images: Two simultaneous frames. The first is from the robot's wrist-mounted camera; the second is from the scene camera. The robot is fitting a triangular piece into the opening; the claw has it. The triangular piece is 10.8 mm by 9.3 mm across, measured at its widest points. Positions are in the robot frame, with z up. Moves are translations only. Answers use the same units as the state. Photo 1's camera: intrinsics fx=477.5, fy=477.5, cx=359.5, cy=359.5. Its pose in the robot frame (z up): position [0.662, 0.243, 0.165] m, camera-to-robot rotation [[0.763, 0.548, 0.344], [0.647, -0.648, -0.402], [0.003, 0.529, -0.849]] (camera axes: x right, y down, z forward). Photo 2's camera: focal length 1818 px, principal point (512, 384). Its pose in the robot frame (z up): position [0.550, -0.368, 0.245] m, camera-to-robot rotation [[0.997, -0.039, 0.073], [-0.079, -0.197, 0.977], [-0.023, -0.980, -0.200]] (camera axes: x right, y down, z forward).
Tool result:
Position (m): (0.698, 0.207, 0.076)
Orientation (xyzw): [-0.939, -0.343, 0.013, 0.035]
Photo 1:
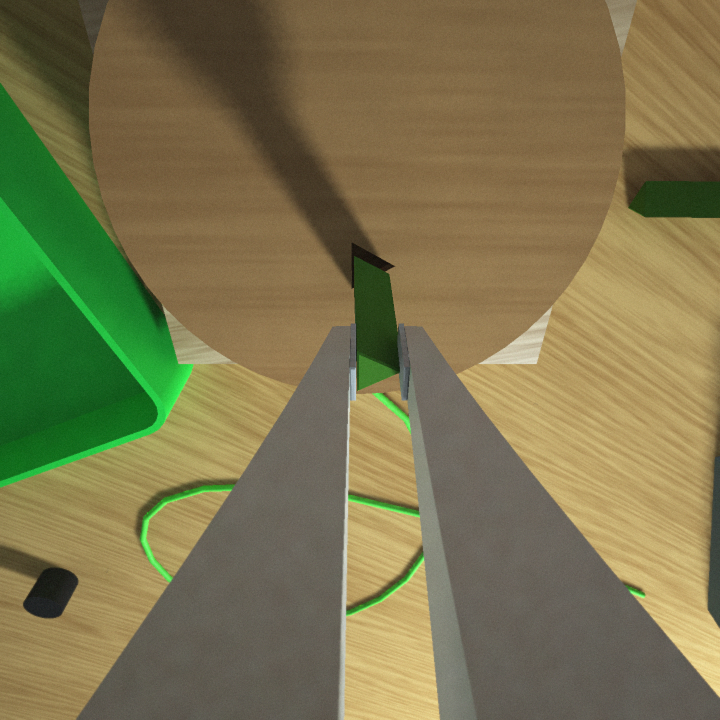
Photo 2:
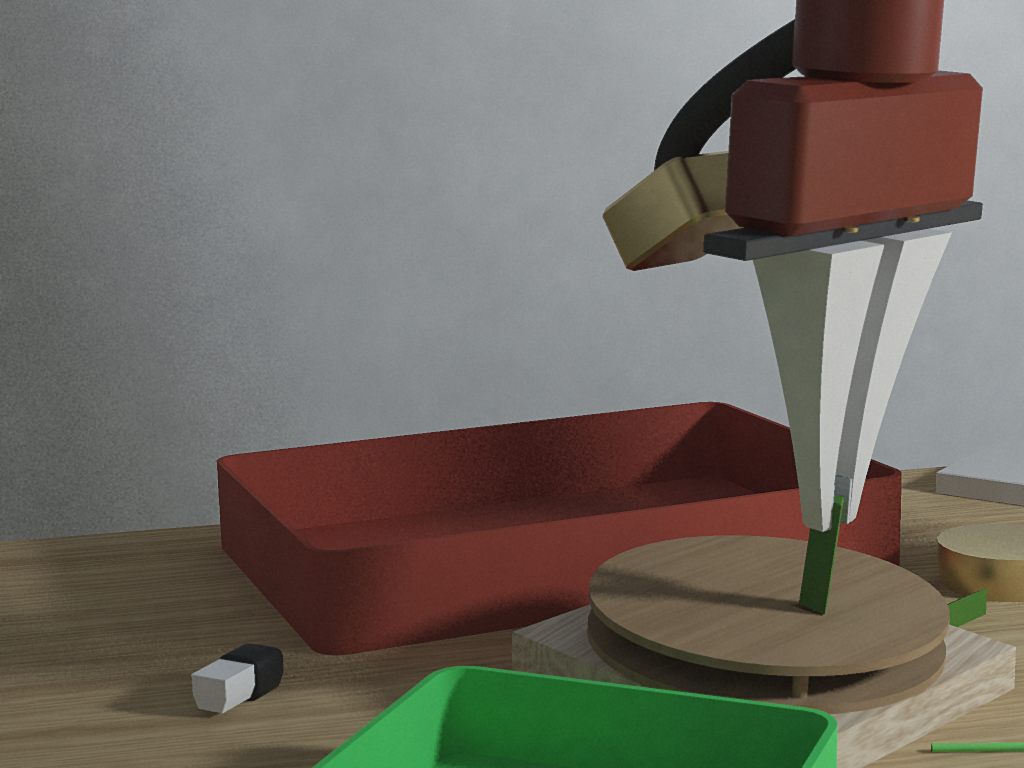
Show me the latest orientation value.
[-0.939, -0.343, 0.013, 0.035]
